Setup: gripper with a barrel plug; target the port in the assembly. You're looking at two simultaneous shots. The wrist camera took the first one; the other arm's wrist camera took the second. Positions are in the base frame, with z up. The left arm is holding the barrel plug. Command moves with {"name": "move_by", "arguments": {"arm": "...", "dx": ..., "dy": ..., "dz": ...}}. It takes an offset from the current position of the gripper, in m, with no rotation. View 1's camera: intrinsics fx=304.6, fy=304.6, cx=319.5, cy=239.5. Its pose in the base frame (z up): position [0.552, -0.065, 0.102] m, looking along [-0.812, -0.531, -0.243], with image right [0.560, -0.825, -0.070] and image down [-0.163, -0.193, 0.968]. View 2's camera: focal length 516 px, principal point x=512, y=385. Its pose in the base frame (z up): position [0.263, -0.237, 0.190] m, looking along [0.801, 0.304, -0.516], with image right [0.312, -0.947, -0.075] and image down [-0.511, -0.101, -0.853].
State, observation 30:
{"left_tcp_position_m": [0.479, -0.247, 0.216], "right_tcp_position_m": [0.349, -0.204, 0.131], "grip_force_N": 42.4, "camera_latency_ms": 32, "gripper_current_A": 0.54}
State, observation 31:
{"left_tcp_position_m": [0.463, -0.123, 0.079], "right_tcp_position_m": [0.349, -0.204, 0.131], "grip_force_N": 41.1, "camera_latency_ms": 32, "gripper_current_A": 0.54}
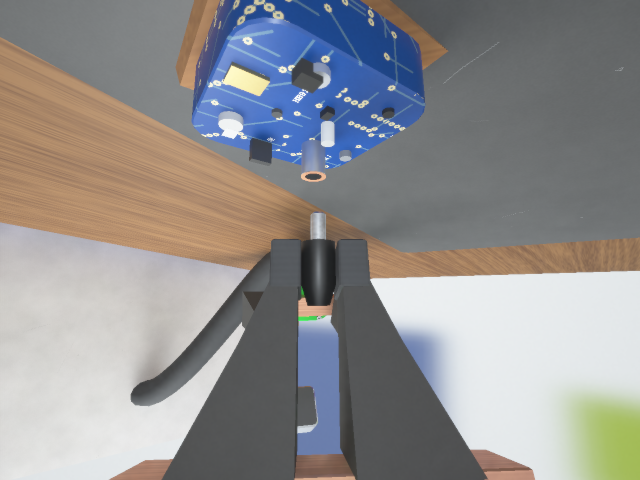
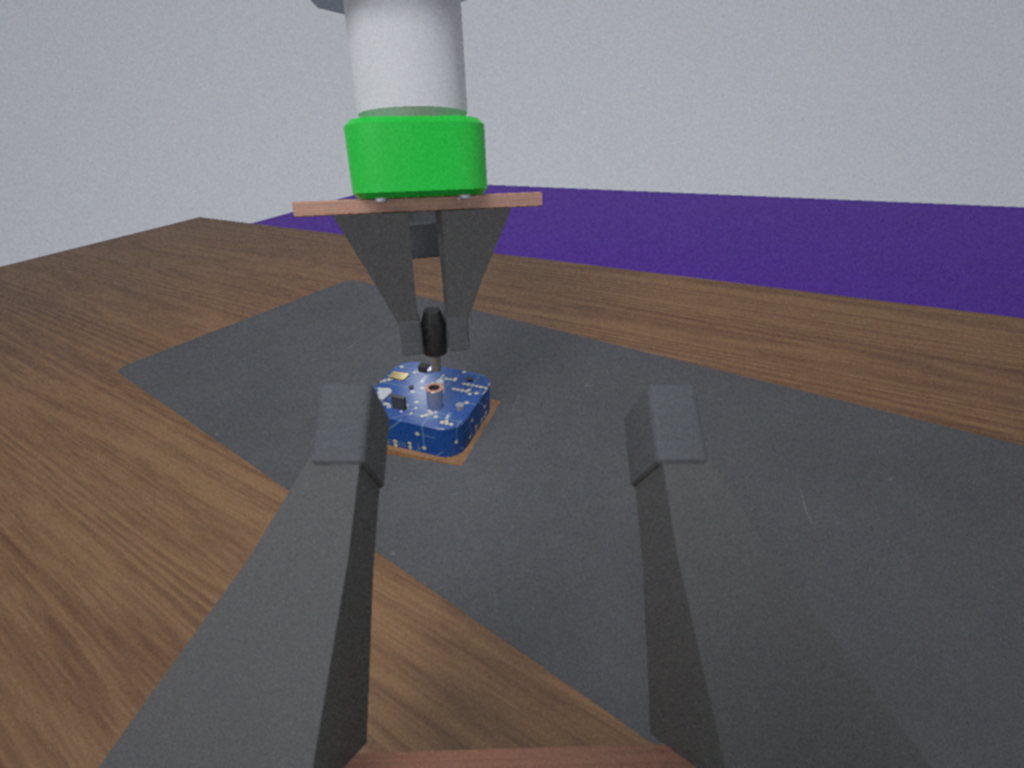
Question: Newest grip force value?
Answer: 41.1 N
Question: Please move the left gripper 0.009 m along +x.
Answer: {"name": "move_by", "arguments": {"arm": "left", "dx": 0.009, "dy": 0.000, "dz": 0.000}}
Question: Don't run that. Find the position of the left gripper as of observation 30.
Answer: [0.479, -0.247, 0.216]
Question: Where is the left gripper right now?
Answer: [0.463, -0.123, 0.079]
